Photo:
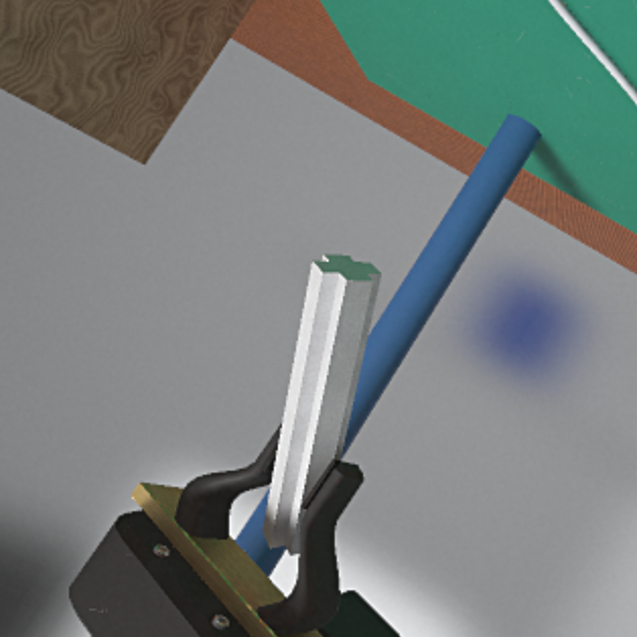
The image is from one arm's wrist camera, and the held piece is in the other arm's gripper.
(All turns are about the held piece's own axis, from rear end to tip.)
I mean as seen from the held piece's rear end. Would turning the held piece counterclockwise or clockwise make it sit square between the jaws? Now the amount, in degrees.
Clockwise, 17 deg
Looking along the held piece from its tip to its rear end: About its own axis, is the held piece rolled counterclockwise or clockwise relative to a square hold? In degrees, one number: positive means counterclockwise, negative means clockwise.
-17
